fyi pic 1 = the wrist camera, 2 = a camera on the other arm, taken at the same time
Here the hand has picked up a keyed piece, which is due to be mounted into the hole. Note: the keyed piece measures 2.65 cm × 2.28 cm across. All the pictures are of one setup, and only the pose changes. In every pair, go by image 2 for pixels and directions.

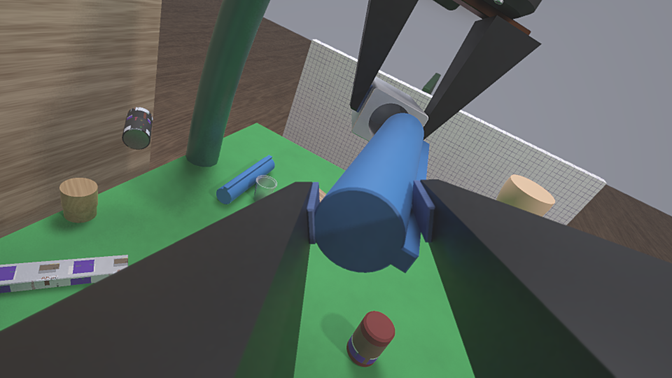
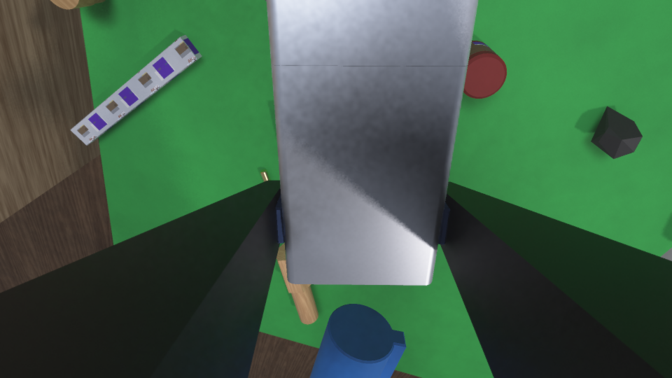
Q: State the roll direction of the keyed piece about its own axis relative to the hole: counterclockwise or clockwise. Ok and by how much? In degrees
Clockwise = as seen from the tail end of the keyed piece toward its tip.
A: Counterclockwise, 1°

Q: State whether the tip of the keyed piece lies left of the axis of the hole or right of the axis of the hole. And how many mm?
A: Right, 2.6 mm

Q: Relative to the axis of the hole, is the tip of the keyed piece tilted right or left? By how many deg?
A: Right, 13°

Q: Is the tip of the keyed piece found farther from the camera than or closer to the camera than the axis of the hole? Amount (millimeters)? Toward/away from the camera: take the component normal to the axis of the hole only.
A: Closer, 3.5 mm

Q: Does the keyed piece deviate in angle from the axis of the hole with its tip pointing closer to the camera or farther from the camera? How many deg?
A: Closer, 2°

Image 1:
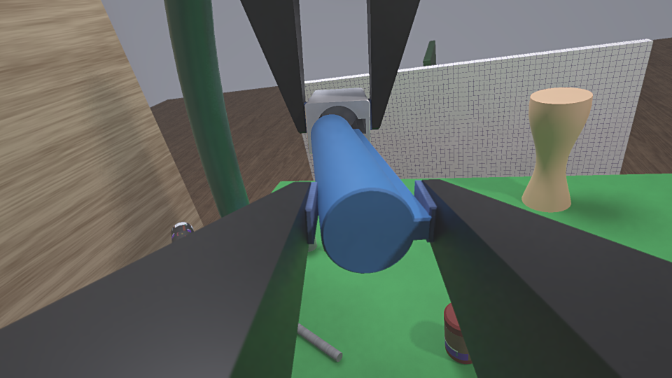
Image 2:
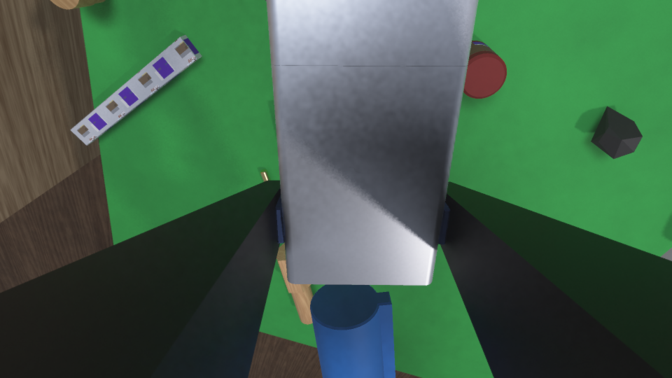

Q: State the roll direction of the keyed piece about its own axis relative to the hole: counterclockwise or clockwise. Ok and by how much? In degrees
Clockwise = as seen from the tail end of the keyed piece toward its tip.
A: Clockwise, 2°

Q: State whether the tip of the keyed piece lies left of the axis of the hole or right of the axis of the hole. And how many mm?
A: Left, 3.5 mm

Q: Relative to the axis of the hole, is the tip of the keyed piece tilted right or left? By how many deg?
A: Left, 6°

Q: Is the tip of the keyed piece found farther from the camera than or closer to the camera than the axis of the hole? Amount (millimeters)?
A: Closer, 0.4 mm

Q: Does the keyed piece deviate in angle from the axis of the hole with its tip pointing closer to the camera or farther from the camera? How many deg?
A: Farther, 1°

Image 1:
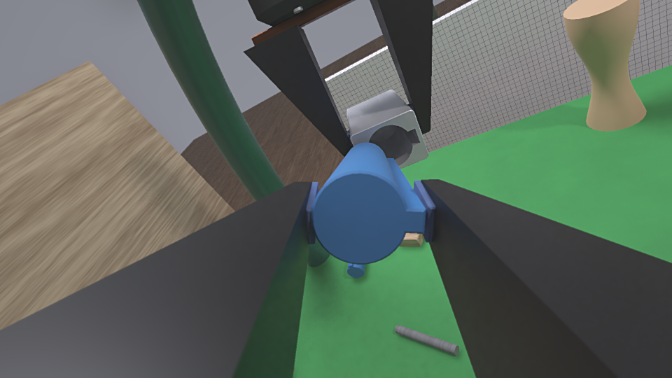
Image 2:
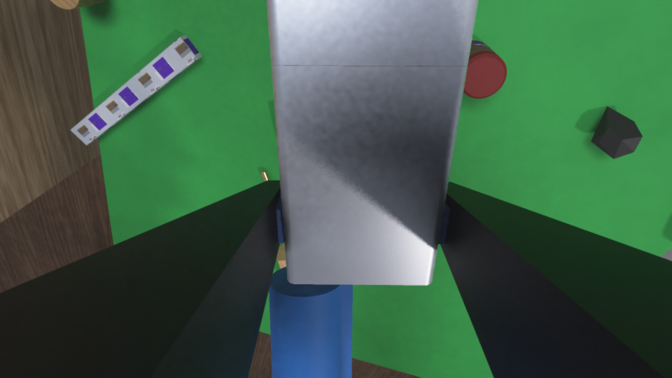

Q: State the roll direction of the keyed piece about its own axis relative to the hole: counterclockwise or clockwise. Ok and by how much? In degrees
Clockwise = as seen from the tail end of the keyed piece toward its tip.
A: Clockwise, 24°

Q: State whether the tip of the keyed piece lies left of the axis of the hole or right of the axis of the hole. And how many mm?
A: Left, 15.8 mm

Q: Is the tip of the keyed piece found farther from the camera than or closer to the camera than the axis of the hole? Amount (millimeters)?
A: Closer, 0.3 mm

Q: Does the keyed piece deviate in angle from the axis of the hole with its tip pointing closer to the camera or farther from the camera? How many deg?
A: Farther, 15°

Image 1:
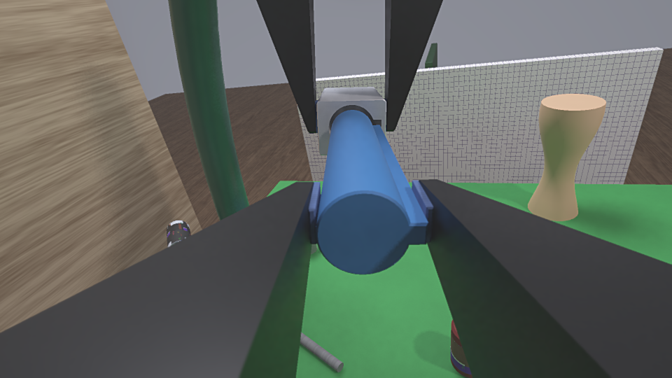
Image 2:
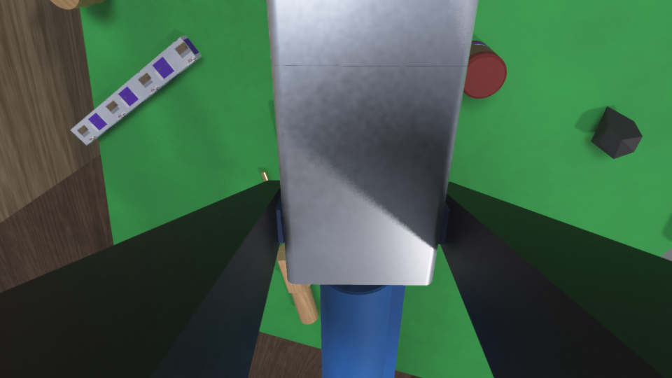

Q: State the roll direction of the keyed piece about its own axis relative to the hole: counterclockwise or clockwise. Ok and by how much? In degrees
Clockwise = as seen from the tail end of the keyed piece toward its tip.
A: 0°

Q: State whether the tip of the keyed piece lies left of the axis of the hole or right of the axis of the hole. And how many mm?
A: 0.0 mm

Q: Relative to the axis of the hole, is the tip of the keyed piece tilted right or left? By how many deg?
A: 0°

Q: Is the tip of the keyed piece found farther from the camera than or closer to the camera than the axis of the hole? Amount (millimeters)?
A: 0.0 mm

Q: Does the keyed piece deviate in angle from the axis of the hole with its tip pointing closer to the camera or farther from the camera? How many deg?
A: 0°

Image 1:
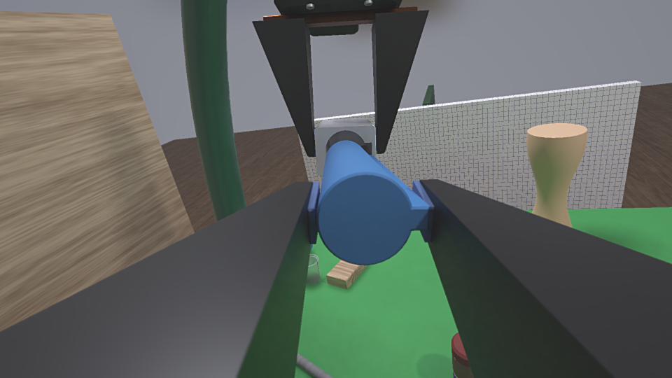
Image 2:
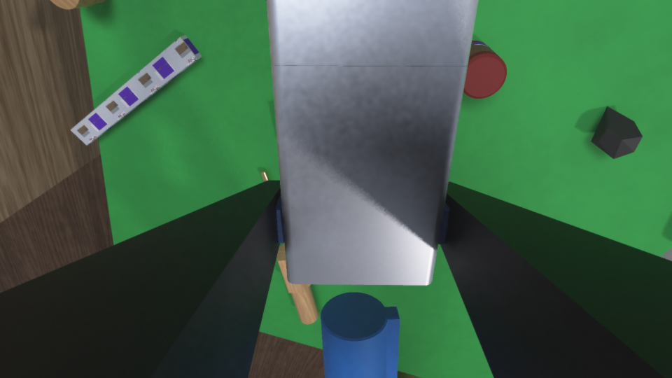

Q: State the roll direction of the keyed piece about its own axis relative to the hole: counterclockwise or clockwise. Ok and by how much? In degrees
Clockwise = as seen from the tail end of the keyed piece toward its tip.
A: Clockwise, 2°

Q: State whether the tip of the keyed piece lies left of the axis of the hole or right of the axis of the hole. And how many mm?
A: Left, 0.2 mm

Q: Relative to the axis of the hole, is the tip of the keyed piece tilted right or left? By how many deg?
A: Left, 3°

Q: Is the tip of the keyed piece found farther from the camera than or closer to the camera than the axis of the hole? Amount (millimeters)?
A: Farther, 1.3 mm

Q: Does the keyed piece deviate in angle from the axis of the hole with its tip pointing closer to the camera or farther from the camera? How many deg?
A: Farther, 3°
